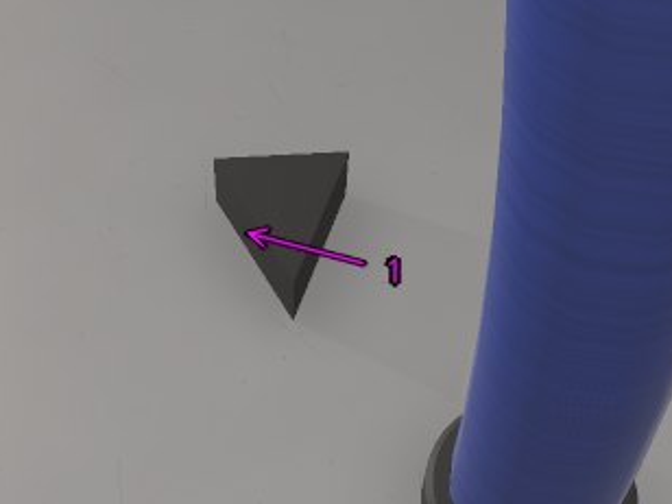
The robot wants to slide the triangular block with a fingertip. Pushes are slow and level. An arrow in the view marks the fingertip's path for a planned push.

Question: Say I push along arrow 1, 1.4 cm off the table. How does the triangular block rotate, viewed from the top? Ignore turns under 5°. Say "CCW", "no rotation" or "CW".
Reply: CW
